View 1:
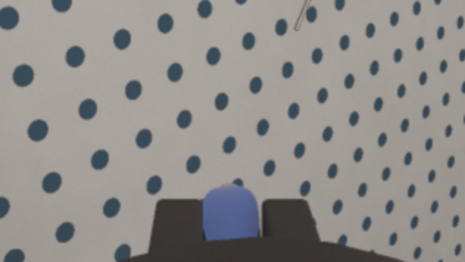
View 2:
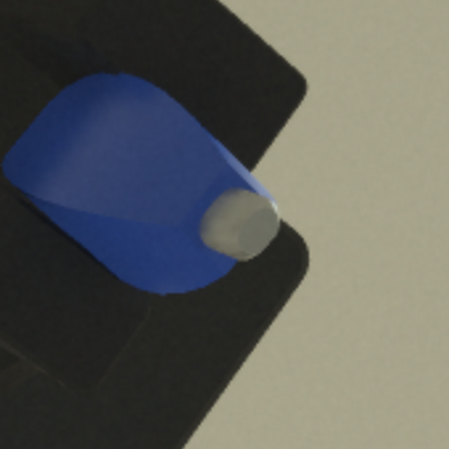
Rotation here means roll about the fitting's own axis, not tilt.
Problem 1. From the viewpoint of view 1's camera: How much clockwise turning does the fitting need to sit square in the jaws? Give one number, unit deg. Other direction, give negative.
4.2
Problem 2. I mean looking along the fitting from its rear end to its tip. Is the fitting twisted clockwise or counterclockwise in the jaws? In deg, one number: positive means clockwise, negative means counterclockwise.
-4.2
